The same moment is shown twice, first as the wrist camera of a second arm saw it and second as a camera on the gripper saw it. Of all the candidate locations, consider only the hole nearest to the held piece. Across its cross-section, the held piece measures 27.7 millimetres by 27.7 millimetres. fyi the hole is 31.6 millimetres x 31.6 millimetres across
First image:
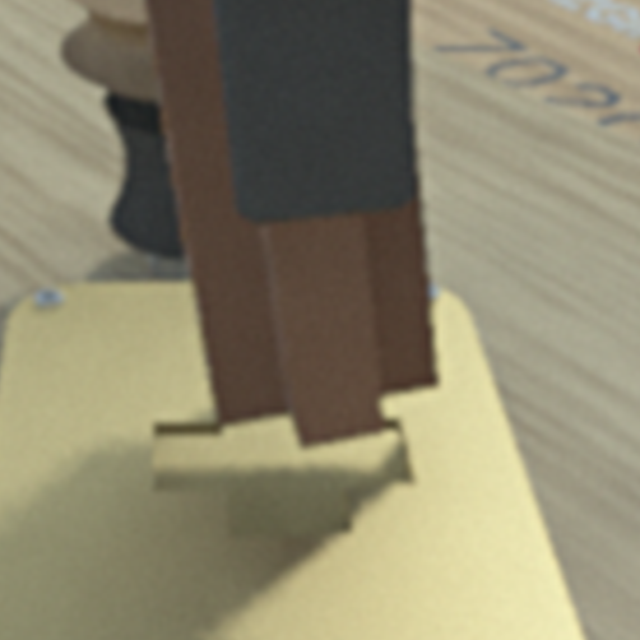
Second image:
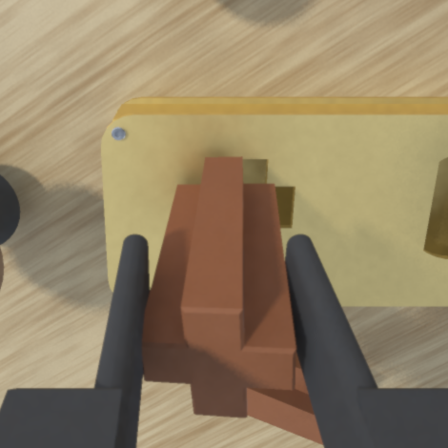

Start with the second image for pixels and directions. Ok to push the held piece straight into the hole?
Not yet. Swing the held piece's back end 9° right and 6° towards the camera, pivoting on its tip. Roll it 5° clockwise, as seen from its back end. Move the held piece 3.9 mm right and 6.8 mm away from the camera. Then guide it straight in.
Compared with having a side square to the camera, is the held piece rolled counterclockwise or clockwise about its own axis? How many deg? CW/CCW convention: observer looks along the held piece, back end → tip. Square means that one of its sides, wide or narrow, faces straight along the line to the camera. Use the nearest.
6° counterclockwise
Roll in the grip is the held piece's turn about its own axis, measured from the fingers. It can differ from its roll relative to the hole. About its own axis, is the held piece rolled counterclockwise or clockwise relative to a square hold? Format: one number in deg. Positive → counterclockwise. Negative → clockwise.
5
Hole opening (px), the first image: (281, 452)
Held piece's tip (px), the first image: (323, 391)
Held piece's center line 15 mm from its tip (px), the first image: (308, 282)
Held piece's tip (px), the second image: (226, 198)
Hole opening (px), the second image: (242, 207)
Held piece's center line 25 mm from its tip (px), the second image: (222, 255)
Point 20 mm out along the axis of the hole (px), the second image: (252, 241)
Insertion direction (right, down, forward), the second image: [0.00, -0.28, 0.96]
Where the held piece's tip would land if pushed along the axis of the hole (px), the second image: (224, 190)
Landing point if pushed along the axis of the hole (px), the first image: (321, 425)
